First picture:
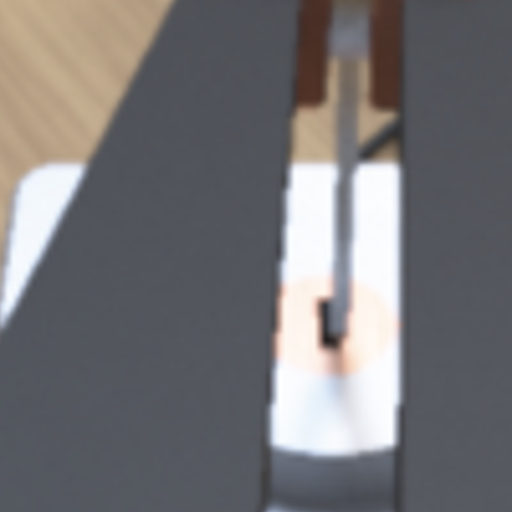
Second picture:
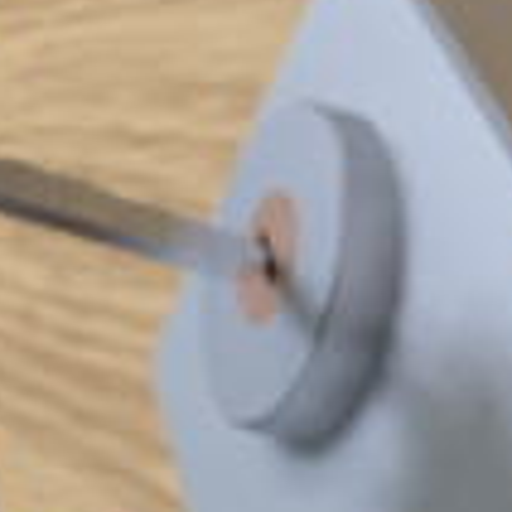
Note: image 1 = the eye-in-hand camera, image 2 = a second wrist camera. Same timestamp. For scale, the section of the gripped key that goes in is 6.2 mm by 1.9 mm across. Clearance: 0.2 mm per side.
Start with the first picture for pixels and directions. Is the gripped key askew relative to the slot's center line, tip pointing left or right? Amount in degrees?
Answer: 0 deg
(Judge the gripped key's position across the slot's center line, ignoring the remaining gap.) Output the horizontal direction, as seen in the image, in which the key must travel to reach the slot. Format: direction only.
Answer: left
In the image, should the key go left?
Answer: Yes
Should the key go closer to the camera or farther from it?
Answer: Farther
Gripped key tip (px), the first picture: [340, 331]
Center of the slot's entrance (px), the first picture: [328, 323]
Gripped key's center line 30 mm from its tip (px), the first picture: [349, 54]
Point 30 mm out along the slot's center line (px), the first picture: [338, 50]
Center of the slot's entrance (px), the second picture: [266, 257]
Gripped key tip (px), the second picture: [260, 261]
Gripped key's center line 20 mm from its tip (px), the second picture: [48, 197]
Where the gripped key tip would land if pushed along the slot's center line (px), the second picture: [277, 266]
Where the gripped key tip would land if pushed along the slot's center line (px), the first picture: [339, 344]
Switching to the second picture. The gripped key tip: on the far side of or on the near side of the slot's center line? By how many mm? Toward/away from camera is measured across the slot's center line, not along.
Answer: Near side, 3 mm
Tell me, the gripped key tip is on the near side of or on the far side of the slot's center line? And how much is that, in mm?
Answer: Near side, 3 mm
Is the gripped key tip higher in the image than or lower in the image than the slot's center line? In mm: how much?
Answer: 0 mm
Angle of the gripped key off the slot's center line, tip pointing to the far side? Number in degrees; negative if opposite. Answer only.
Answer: 0
